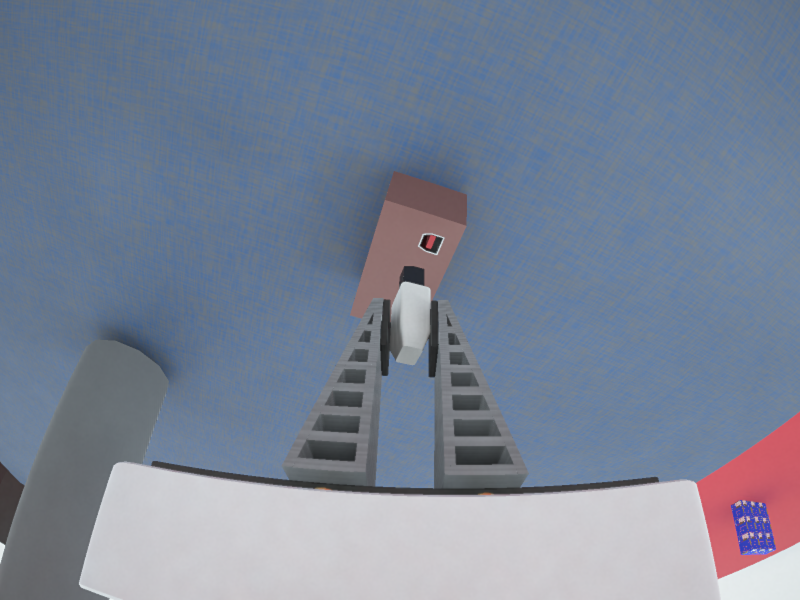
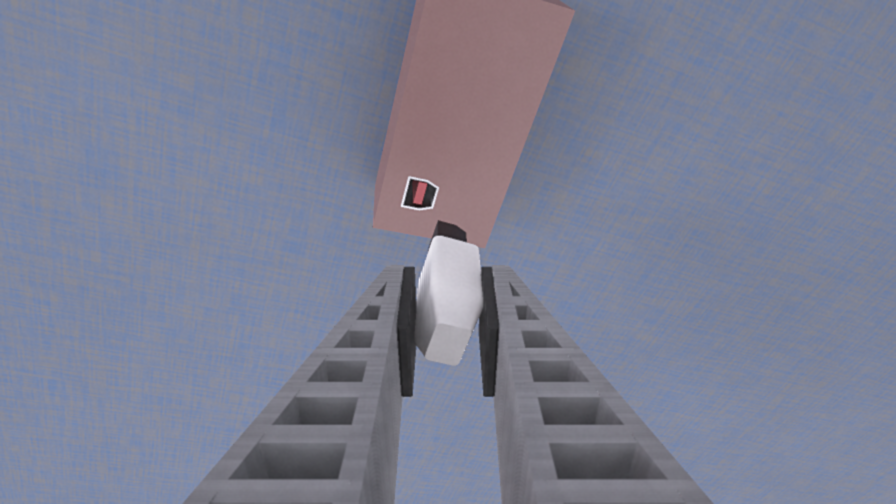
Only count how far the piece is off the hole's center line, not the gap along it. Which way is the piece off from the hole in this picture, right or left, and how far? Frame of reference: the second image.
Right, 5 mm
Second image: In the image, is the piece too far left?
No
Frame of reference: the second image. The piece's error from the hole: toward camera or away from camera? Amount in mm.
Away from camera, 1 mm.
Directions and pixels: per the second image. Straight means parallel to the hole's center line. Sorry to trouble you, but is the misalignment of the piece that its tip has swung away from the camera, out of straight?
Yes
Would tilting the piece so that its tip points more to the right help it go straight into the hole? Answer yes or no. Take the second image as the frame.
no
